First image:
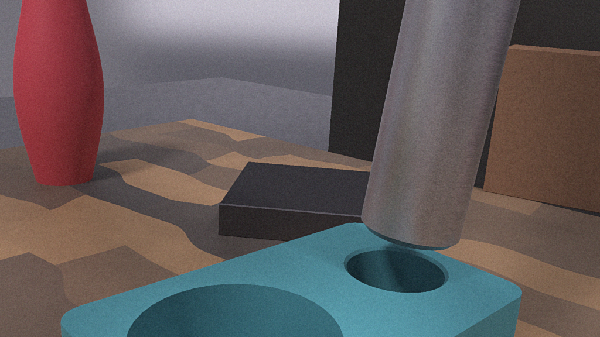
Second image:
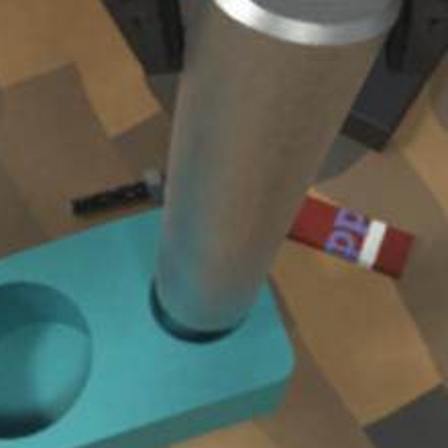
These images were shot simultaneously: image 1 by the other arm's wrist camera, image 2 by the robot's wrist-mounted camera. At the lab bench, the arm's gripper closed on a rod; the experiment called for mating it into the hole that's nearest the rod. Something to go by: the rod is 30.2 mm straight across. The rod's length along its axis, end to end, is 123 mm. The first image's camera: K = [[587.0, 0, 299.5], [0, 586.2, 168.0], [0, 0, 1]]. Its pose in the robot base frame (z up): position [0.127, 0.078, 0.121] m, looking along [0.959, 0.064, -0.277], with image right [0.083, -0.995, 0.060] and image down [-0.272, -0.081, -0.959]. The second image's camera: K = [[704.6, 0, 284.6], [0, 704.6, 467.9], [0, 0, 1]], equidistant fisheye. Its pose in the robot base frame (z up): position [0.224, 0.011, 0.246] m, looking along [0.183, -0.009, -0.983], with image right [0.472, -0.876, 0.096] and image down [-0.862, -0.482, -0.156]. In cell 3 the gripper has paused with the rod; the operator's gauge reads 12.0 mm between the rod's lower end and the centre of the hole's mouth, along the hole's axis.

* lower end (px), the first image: (408, 233)
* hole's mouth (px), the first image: (395, 267)
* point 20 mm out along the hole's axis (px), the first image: (402, 207)
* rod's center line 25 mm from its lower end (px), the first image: (426, 154)
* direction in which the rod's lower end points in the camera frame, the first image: [-0.17, 0.96, 0.24]
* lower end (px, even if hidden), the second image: (206, 285)
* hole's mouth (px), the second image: (200, 296)
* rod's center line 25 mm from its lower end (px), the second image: (216, 248)
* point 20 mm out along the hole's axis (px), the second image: (199, 269)
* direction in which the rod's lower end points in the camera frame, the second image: [-0.21, 0.14, 0.97]
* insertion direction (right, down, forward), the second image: [-0.10, 0.16, 0.98]
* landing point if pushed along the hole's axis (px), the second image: (206, 300)
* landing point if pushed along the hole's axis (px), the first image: (404, 269)
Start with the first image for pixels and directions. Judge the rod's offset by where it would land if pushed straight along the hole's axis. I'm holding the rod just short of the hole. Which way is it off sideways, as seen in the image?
Right.
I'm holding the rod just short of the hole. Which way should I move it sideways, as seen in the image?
Left.
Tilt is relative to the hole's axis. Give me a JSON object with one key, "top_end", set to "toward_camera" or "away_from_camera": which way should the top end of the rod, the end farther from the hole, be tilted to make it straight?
{"top_end": "toward_camera"}
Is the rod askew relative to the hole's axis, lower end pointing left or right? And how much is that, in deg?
6 degrees left
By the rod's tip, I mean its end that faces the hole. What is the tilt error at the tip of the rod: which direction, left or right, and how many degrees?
Left, 6°
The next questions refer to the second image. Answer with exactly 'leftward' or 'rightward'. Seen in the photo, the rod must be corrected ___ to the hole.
leftward
